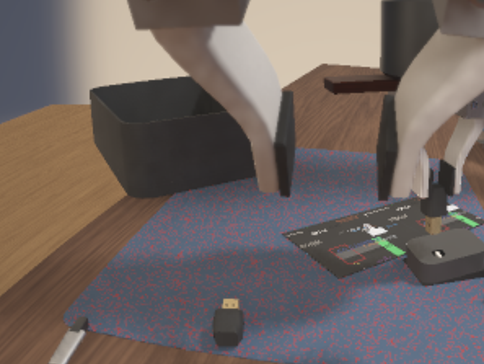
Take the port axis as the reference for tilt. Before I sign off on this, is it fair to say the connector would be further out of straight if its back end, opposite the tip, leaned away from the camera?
Yes
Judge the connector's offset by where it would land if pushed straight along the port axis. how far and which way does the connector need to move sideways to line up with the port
3.7 mm right
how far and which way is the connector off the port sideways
3.7 mm left
